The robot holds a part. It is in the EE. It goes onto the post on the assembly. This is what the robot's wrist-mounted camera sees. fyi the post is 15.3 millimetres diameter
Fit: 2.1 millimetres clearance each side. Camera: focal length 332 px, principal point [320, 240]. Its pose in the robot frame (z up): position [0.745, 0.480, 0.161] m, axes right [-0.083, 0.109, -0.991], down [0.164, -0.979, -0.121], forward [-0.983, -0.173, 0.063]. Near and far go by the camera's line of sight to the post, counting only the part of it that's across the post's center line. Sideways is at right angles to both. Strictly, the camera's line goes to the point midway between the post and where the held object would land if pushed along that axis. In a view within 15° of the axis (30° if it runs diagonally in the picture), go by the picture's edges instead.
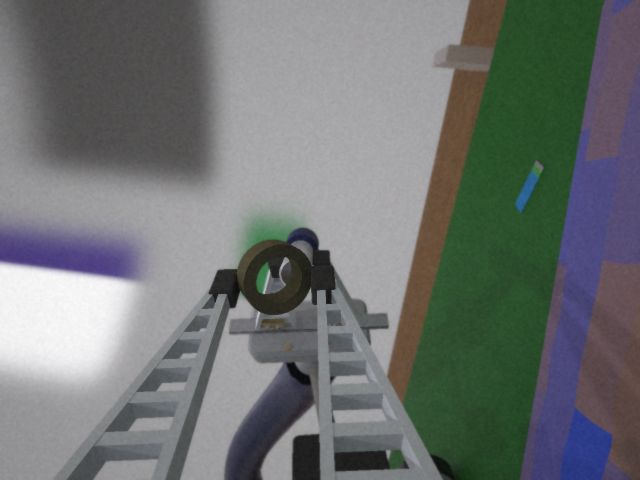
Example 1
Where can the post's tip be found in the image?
[295, 274]
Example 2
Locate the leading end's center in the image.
[270, 272]
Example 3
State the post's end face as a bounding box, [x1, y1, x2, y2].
[281, 260, 309, 287]
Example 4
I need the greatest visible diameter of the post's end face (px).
29 px
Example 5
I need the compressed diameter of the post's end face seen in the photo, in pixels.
27 px
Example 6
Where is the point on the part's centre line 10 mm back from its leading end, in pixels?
[278, 279]
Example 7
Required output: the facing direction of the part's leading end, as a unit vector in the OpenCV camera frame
[-0.46, -0.18, 0.87]
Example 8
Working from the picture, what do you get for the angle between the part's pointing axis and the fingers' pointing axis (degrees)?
33 degrees
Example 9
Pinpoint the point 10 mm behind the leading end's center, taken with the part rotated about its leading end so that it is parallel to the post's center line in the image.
[267, 279]
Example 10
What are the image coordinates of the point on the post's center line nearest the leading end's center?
[294, 279]
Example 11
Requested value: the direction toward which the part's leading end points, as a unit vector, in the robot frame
[-0.85, -0.02, 0.53]
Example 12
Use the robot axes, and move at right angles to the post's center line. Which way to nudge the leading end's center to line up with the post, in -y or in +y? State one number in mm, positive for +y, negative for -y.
-2.0
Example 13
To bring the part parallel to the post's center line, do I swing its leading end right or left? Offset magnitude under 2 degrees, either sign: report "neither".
right
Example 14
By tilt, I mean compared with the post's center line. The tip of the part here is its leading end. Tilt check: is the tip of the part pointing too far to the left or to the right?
left
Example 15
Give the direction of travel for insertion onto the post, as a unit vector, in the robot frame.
[-1.00, 0.00, 0.09]
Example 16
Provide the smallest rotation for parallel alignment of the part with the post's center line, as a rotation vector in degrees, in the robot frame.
[0, -27, -1]
